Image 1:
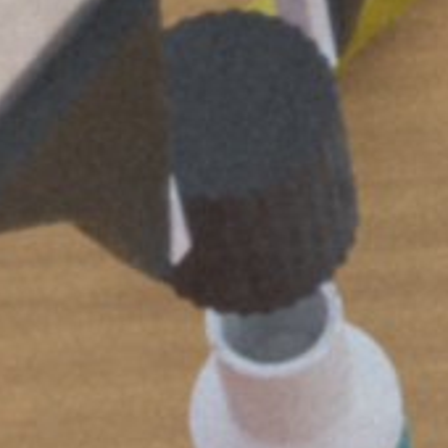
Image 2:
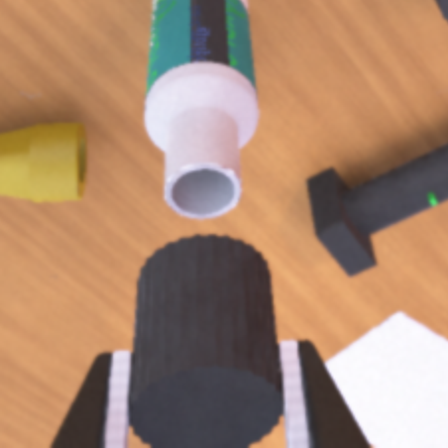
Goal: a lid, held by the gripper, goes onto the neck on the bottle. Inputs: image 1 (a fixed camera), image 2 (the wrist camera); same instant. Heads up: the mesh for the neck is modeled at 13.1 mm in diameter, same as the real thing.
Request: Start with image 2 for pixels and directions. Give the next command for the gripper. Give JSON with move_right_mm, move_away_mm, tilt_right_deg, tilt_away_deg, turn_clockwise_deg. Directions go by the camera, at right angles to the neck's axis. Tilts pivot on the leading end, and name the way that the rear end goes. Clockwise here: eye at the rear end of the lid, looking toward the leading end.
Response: {"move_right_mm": 0.0, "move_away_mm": 0.0, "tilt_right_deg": 0, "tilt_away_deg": 0, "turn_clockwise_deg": 0}
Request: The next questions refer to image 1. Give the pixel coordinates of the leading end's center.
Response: (251, 222)
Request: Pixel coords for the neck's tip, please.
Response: (273, 315)
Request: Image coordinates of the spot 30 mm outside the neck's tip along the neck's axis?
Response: (234, 148)
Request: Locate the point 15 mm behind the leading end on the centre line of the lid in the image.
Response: (231, 134)
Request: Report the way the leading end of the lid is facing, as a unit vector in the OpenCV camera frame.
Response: [0.03, 0.61, 0.80]
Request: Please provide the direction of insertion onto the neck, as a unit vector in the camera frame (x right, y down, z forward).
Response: [0.03, 0.61, 0.80]
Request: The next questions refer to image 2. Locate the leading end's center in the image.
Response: (204, 280)
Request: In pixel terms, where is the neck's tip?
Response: (203, 192)
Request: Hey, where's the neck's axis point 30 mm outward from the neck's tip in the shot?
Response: (205, 358)
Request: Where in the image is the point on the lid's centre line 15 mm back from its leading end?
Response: (206, 375)
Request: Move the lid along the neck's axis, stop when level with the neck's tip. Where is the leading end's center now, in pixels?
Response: (203, 192)
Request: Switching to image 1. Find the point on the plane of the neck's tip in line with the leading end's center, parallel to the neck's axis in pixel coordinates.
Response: (273, 315)
